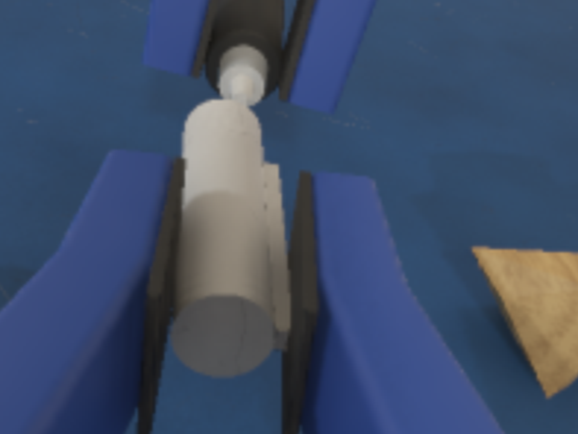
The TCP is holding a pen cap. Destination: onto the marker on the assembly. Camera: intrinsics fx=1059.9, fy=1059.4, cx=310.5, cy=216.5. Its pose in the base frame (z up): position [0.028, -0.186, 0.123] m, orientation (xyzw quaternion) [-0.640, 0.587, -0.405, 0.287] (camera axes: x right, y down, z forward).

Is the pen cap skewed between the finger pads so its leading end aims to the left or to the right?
left
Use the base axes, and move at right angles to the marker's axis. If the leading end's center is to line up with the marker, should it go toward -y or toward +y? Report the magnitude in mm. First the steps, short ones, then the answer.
Move to the right ≈ 2.5 mm, along [0.00, -1.00, 0.05]
Move away from the viewer ≈ -1.0 mm, along [-0.01, -0.05, -1.00]
y: 2.5 × -1.0 + -1.0 × -0.05 = -2.4 mm
Answer: -y, 2.4 mm
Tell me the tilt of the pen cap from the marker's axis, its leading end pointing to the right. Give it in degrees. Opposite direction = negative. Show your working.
Leading end at [222, 133]
50 mm back along its center line: [223, 302]
If it were straight, that would be at [202, 300]
The difference has a component of 21.1 px to the right
At about 7.56 px/mm, that's 21.1 / 7.56 = 2.8 mm
Its back end leans asin(2.8 / 50) = 3° that way, so its leading end points to the left
Answer: -3
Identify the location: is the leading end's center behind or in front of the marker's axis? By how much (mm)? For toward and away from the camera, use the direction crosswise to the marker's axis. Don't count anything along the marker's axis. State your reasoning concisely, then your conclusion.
Leading end at [222, 133], marker at [240, 99]
Gap along the axis ≈ 12.5 mm
Pushed straight on, it lands at [226, 102]
Its miss has a component of 5.0 px away from the viewer
Scale that way ≈ 4.99 px/mm
Offset = 5.0 / 4.99 = 1.0 mm
Answer: behind, 1.0 mm
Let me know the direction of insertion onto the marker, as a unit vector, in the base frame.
[1.00, 0.00, -0.01]
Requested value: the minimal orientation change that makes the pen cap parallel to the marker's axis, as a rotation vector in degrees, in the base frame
[0, 0, -3]
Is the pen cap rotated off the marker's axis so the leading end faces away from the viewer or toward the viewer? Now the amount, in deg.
0°
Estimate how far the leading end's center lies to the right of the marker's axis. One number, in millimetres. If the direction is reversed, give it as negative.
-2.5
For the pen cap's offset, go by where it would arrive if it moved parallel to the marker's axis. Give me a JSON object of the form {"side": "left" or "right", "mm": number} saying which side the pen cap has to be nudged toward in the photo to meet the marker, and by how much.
{"side": "right", "mm": 2.5}
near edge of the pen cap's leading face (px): [226, 98]
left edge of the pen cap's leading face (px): [184, 129]
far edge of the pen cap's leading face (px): [219, 166]
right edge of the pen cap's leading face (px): [260, 136]
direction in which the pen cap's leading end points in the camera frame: [-0.07, -0.52, 0.85]
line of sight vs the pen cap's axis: 27°
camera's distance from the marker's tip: 19.6 cm
